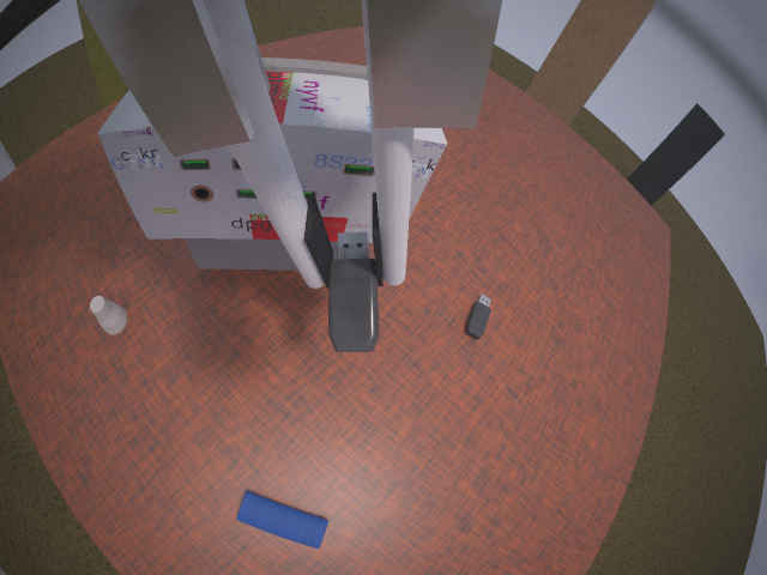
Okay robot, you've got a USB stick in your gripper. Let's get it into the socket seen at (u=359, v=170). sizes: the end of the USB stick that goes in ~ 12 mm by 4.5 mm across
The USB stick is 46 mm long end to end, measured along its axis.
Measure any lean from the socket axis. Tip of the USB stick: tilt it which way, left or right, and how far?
4° to the left
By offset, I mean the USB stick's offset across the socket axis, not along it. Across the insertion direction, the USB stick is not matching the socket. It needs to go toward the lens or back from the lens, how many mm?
Toward the lens, 10.7 mm.
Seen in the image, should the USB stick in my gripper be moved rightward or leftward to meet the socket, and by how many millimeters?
Rightward, 4.5 mm
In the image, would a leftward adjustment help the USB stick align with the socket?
No
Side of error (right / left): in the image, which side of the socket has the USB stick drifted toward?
Left
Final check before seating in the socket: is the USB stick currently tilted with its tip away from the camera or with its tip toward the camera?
It is tilted with its tip 13° toward the camera.
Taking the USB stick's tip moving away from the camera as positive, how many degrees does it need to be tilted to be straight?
13°
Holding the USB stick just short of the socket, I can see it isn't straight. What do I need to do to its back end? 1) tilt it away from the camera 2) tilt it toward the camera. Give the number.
2
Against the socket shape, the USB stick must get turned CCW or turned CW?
CW
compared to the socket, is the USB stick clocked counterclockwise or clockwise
counterclockwise
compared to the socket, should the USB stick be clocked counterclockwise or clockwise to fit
clockwise
